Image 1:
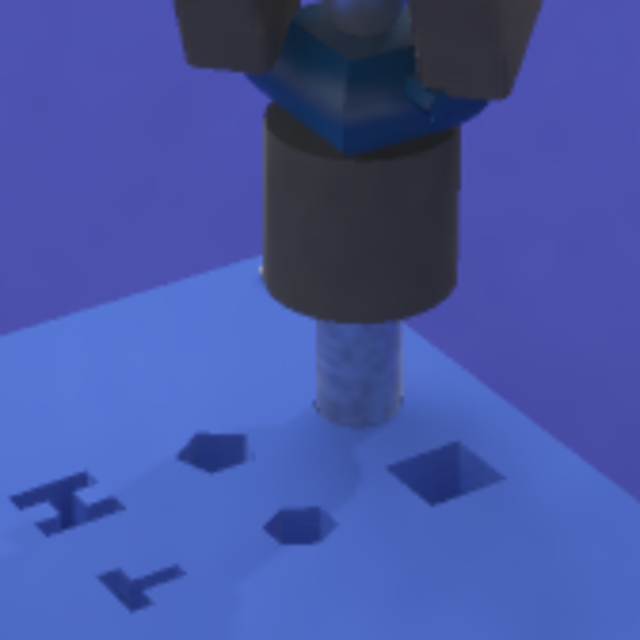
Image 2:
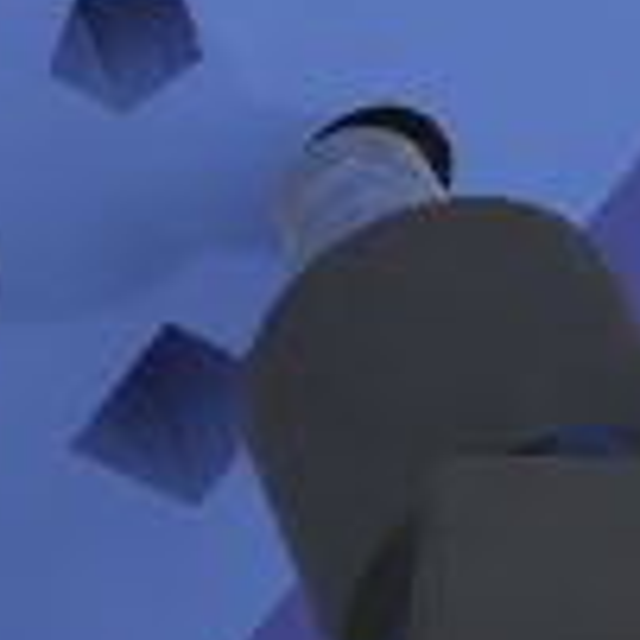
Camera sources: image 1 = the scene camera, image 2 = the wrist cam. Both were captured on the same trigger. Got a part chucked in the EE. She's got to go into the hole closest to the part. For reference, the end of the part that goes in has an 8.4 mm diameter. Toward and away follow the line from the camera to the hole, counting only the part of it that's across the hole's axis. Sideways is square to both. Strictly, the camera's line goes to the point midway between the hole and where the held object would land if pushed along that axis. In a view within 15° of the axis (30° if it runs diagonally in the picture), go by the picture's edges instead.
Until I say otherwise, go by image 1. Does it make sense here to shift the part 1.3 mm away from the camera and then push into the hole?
Yes. It's already straight, so go ahead.
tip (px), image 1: (358, 406)
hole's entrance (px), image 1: (358, 402)
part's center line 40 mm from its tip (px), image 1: (364, 42)
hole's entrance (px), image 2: (372, 179)
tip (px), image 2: (350, 193)
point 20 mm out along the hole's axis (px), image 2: (492, 407)
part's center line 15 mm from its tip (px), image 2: (436, 370)
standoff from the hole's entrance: 0.3 mm
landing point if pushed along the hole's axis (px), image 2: (349, 190)
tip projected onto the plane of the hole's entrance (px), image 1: (358, 409)
